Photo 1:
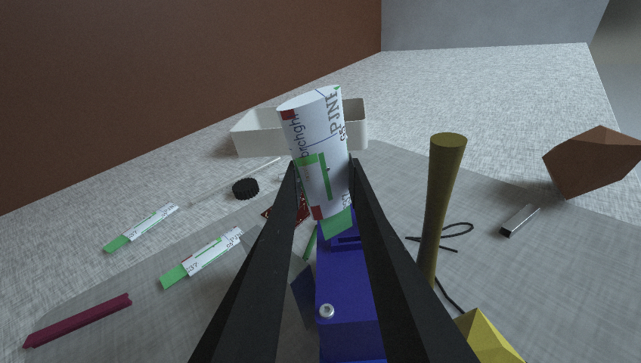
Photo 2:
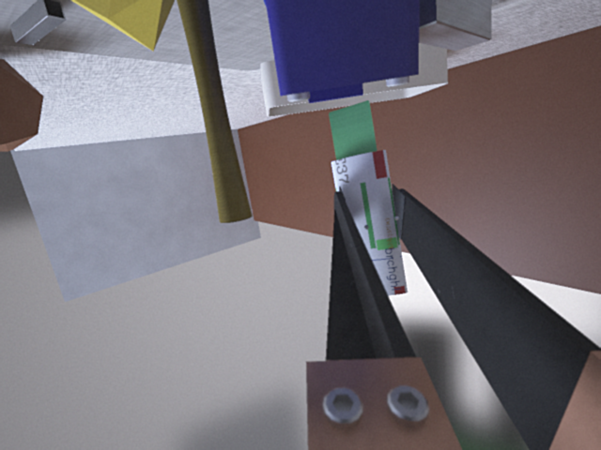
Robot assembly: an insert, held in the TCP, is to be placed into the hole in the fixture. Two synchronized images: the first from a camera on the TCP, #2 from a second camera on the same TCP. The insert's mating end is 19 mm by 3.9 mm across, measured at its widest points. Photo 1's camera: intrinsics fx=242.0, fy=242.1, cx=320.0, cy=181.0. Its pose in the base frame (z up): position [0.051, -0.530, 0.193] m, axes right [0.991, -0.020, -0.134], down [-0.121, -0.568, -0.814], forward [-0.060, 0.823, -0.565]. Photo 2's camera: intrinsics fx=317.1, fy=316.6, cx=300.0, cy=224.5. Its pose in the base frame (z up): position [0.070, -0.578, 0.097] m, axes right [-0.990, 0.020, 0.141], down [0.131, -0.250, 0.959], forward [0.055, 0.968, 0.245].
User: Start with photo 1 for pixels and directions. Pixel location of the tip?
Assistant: (337, 231)

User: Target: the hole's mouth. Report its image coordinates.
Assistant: (349, 239)

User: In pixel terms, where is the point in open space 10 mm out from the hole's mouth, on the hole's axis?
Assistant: (347, 225)

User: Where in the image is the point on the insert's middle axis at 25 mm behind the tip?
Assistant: (332, 205)

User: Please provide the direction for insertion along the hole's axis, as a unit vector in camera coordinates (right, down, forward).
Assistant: [0.13, 0.89, 0.43]

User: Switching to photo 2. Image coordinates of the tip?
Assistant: (349, 107)

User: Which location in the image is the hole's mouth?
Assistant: (335, 99)

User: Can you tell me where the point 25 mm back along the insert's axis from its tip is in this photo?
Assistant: (358, 162)

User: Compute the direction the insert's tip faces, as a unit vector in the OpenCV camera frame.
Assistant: [-0.18, -0.98, -0.07]

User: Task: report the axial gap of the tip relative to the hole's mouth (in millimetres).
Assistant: 4.4 mm

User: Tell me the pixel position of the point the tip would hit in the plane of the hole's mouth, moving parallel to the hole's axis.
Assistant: (348, 96)

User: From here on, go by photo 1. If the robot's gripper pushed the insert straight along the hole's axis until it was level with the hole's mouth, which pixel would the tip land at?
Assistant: (338, 236)

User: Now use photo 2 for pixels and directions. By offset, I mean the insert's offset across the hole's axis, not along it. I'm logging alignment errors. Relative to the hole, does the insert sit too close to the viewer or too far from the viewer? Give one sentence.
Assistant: It sits too far from the viewer.

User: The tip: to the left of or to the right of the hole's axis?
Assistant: right

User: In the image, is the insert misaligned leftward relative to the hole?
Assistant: No

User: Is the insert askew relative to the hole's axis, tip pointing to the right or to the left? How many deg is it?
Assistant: left, 5°

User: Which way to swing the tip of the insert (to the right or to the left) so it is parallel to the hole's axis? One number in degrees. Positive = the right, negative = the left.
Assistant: 5

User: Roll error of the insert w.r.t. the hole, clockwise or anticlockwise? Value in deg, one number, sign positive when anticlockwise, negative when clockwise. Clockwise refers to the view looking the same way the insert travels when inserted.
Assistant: 24

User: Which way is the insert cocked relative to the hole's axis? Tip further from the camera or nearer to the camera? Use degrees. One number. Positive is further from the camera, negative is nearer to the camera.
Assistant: 19

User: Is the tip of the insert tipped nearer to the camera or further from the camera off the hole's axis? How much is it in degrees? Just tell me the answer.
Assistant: further, 19°

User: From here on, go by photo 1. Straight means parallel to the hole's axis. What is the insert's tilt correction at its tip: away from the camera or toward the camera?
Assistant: The tip needs 19° toward the camera.

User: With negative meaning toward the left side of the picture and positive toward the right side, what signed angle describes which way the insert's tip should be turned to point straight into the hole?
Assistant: -2°

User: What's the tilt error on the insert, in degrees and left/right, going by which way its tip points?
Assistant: 2° right
